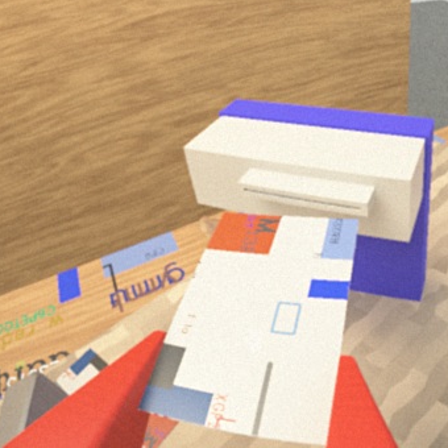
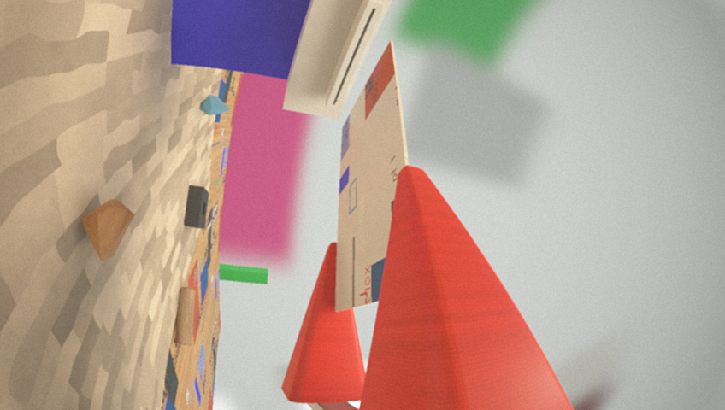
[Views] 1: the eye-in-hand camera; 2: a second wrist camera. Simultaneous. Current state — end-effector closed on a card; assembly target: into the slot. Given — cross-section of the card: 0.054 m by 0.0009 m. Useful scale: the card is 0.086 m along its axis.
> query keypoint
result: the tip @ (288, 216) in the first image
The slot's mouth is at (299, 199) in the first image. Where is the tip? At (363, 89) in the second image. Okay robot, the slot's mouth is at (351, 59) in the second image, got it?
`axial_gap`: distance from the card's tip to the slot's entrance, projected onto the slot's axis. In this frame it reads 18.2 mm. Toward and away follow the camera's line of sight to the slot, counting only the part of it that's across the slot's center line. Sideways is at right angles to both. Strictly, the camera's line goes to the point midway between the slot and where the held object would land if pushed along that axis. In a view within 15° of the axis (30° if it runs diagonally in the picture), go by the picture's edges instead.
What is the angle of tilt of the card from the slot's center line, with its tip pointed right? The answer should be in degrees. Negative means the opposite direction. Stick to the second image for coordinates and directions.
7.6
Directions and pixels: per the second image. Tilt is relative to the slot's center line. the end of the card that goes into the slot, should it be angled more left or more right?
left
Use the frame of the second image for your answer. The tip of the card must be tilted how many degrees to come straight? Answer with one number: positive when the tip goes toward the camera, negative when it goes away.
-7.5°
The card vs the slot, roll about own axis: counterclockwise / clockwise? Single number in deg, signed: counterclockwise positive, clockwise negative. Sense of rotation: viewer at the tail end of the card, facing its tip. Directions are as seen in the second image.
0.0
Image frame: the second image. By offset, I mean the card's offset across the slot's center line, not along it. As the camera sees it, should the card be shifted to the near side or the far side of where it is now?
the near side
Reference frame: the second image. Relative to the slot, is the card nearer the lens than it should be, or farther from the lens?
Farther
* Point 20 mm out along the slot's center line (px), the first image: (279, 228)
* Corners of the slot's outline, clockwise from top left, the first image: (245, 188), (358, 207), (358, 210), (246, 191)
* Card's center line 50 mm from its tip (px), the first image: (254, 323)
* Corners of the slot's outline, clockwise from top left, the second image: (372, 10), (374, 11), (335, 103), (333, 102)
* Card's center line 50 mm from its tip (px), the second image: (364, 192)
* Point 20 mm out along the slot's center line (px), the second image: (355, 80)
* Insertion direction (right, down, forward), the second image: [-0.11, -0.82, 0.56]
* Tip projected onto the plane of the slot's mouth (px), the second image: (359, 69)
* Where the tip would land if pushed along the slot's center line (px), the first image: (306, 190)
